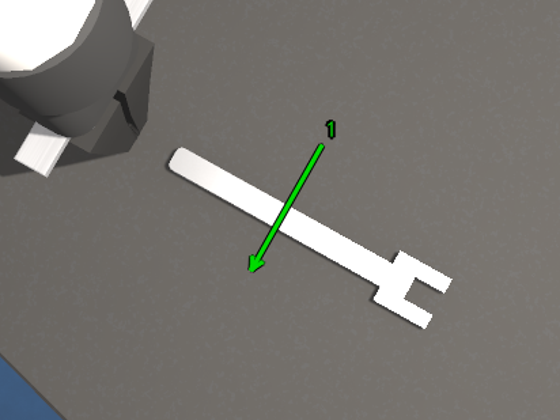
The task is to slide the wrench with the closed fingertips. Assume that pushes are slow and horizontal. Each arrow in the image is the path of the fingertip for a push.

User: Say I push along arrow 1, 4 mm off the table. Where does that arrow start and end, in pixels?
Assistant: From (321, 146) to (251, 269)

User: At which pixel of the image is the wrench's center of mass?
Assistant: (316, 237)

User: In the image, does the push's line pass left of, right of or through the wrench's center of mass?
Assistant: Left of it

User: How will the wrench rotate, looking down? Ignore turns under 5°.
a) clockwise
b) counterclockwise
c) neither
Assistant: b
